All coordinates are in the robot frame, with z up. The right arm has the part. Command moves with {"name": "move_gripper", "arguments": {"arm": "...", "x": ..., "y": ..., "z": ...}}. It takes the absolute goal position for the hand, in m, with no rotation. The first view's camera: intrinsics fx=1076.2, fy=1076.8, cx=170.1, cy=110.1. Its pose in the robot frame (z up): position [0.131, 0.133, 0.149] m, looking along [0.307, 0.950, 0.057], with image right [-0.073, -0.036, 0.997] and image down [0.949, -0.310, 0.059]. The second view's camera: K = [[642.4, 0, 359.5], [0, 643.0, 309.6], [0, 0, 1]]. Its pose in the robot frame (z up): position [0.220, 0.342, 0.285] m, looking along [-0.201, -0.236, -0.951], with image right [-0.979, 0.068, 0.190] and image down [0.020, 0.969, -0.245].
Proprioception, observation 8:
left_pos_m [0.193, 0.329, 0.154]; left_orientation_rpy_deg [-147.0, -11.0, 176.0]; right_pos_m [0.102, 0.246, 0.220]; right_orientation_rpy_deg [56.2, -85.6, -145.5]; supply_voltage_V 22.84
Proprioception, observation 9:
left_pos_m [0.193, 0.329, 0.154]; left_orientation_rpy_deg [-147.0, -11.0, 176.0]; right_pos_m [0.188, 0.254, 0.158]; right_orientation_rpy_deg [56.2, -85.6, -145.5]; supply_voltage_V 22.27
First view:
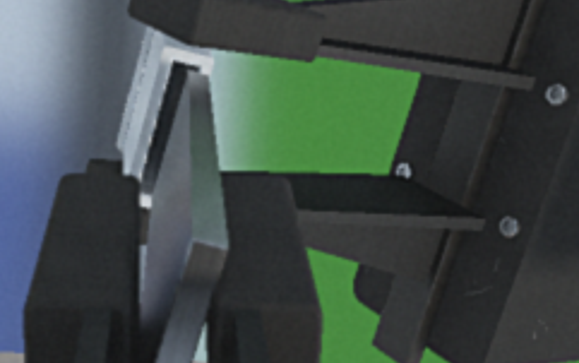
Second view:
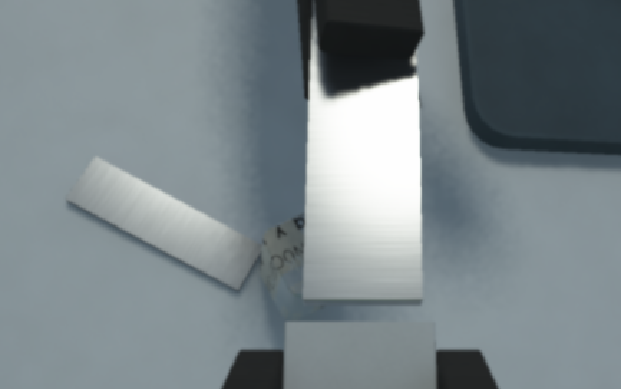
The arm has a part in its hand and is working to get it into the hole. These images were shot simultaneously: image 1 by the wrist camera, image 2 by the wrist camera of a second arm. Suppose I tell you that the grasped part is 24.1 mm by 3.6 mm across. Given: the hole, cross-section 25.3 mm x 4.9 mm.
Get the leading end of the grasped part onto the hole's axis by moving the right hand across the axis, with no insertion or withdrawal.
{"name": "move_gripper", "arguments": {"arm": "right", "x": 0.188, "y": 0.254, "z": 0.156}}

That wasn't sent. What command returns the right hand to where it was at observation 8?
{"name": "move_gripper", "arguments": {"arm": "right", "x": 0.102, "y": 0.246, "z": 0.220}}

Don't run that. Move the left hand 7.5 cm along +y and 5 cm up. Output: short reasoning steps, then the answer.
Now at [0.193, 0.329, 0.154]
Move by [0.000, 0.075, 0.050]
x: 0.193 + 0.000 = 0.193
y: 0.329 + 0.075 = 0.404
z: 0.154 + 0.050 = 0.204
So: {"name": "move_gripper", "arguments": {"arm": "left", "x": 0.193, "y": 0.404, "z": 0.204}}

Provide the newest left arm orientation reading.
[-147.0, -11.0, 176.0]
